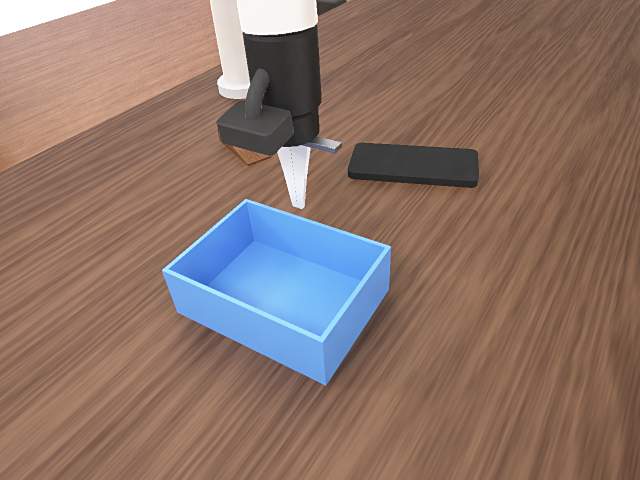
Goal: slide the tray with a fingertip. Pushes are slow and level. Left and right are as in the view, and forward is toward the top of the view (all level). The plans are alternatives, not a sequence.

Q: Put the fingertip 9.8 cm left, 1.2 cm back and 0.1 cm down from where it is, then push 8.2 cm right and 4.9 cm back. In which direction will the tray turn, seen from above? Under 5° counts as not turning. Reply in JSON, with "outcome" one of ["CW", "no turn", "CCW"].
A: {"outcome": "CW"}

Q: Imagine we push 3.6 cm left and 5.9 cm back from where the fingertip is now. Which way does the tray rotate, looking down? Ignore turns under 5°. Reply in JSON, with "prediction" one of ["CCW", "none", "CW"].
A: {"prediction": "CCW"}

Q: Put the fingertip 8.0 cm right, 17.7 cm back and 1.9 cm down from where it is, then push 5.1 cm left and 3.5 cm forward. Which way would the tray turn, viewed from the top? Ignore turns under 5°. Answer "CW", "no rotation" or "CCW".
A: no rotation

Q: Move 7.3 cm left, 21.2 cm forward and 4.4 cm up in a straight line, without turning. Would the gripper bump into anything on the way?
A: No

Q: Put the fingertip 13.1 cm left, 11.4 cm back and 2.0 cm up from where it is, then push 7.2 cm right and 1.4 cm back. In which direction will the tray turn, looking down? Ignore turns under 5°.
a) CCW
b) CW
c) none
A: a

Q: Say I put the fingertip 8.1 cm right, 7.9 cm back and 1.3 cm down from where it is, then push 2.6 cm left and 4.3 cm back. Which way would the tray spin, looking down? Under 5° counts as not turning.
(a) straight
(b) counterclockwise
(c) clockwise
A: c

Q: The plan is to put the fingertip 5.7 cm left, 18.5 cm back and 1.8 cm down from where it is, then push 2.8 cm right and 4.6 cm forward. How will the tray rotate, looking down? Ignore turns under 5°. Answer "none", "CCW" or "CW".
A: none

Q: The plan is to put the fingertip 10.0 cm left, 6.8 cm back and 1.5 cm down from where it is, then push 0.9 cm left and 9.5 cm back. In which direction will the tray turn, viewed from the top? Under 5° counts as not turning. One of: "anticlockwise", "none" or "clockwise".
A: anticlockwise

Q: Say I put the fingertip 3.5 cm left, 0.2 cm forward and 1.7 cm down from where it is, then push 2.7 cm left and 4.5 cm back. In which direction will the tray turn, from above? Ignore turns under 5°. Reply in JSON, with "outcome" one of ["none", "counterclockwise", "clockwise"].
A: {"outcome": "counterclockwise"}

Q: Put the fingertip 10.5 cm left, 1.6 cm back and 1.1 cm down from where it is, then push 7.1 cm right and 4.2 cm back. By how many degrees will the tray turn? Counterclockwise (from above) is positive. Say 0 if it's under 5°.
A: -12

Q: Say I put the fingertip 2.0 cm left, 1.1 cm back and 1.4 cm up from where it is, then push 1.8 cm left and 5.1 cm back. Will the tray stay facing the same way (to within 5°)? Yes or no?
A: No

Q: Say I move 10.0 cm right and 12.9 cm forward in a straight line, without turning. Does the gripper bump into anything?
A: No
